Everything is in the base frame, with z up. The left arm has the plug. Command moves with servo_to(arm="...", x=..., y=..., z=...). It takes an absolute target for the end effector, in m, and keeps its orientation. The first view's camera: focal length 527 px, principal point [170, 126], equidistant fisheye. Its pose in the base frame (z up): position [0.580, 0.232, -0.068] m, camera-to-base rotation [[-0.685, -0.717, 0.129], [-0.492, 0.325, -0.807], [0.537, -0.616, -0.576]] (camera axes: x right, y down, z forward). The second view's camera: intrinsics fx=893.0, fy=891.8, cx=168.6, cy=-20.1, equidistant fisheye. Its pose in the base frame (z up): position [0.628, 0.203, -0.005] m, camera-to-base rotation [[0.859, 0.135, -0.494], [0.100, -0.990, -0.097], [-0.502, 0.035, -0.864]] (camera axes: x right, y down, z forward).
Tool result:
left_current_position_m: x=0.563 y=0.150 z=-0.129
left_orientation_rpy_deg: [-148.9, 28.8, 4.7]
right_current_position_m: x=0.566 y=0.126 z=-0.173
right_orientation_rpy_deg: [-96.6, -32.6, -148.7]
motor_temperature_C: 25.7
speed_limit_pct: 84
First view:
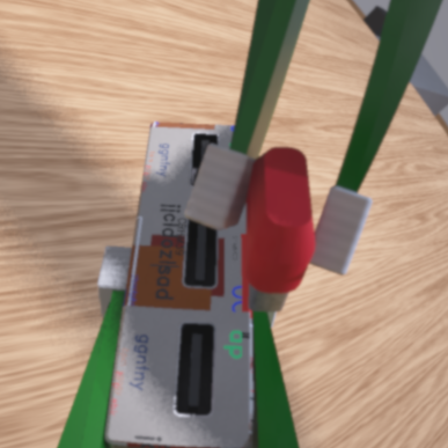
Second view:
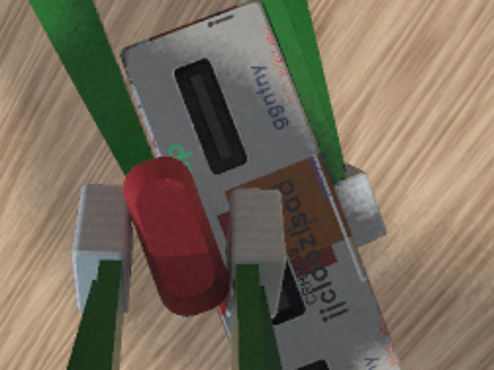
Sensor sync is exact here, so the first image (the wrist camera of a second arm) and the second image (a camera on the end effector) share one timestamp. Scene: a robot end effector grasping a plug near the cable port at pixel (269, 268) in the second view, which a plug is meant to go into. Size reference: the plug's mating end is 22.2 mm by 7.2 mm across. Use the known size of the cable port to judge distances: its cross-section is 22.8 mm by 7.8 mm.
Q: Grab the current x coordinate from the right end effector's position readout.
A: 0.566 m
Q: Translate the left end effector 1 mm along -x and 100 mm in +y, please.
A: servo_to(arm="left", x=0.562, y=0.250, z=-0.129)
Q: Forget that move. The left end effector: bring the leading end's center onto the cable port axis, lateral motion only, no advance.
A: servo_to(arm="left", x=0.581, y=0.143, z=-0.136)
